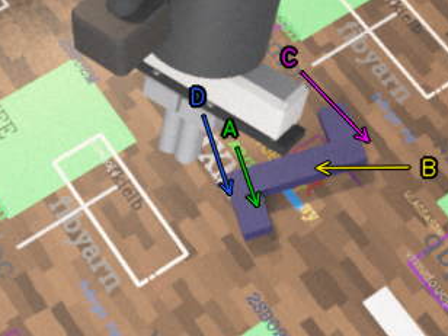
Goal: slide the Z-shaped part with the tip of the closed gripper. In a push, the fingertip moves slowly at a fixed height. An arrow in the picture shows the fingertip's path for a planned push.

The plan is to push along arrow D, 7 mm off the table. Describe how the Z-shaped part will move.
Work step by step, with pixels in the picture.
The push goes from (203, 115) to (229, 193).
In the picture, it goes mostly down.
The center of mass is at (295, 170).
The push's line passes left of the center of mass.
Pushing down, left of the center of mass, turns it counterclockwise.
Answer: It slides, and turns counterclockwise by about 20° (seen from above).
